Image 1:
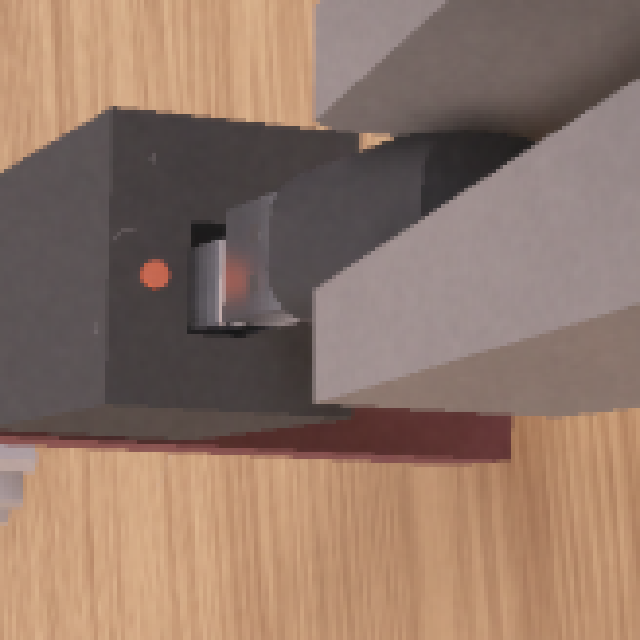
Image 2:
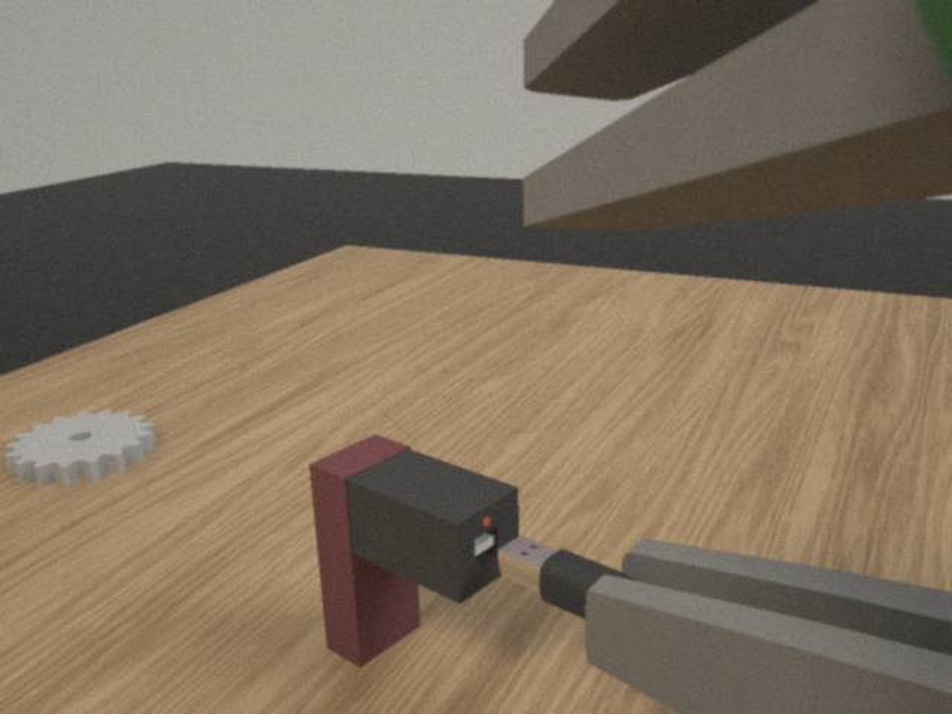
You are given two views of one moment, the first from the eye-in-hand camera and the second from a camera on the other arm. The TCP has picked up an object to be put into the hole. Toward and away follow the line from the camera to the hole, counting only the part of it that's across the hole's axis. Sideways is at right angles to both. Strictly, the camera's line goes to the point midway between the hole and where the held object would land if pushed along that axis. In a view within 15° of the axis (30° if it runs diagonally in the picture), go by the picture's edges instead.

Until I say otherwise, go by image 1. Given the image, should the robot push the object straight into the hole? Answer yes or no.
Yes. It's lined up and straight, so push it straight in.
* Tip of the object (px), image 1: (269, 271)
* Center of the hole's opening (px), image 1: (236, 281)
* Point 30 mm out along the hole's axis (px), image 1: (413, 226)
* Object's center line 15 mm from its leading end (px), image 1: (356, 245)
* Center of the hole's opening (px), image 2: (487, 547)
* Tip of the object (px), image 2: (509, 556)
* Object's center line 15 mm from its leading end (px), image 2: (563, 579)
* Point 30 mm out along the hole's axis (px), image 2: (597, 592)
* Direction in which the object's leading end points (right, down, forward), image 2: [-0.76, -0.20, 0.62]
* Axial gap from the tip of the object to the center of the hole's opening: 6.4 mm
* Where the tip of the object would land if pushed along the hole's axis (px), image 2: (487, 547)
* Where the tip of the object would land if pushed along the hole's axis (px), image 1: (236, 281)
